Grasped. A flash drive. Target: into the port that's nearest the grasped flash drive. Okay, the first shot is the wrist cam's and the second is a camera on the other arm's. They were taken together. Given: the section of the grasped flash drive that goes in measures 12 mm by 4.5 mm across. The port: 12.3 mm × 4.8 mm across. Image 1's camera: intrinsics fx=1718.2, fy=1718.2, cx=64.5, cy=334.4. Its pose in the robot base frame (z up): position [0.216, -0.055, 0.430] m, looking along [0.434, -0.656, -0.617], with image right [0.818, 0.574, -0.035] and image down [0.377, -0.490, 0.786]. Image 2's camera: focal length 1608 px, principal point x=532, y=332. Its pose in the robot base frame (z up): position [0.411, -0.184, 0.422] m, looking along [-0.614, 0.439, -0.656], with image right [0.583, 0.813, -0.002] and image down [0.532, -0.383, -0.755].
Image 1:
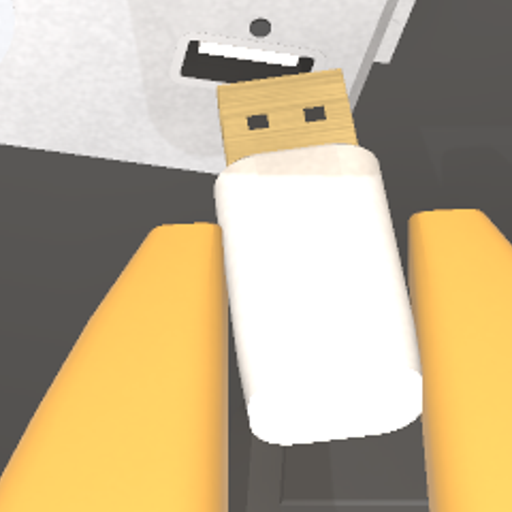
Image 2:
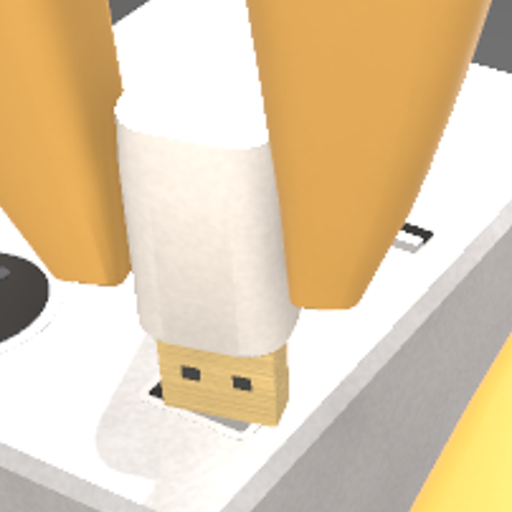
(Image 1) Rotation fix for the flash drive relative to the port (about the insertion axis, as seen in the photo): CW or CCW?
CW

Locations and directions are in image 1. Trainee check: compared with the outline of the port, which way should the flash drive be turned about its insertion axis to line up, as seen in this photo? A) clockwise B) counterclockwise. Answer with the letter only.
A

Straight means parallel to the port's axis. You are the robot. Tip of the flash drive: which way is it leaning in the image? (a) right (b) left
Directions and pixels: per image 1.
b

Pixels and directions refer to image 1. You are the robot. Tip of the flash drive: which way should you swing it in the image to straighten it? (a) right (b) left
a

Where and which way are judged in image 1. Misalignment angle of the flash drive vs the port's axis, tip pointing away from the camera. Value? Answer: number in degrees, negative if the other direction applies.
-1

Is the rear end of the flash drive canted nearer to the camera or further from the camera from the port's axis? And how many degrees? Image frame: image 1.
further, 1°
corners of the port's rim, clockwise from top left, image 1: x=189, y=39, x=315, y=57, x=302, y=93, x=178, y=75

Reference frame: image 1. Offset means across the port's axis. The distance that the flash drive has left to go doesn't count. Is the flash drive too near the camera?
No

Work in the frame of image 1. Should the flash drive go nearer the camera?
Yes
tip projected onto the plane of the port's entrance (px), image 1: x=278, y=78
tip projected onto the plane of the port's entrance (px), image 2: x=229, y=415
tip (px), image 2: x=227, y=402
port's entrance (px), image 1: x=246, y=66
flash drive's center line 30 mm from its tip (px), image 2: x=208, y=169
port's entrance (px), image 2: x=208, y=399
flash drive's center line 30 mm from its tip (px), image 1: x=324, y=340
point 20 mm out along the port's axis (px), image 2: x=180, y=247
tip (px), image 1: x=279, y=91
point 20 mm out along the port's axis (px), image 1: x=253, y=222
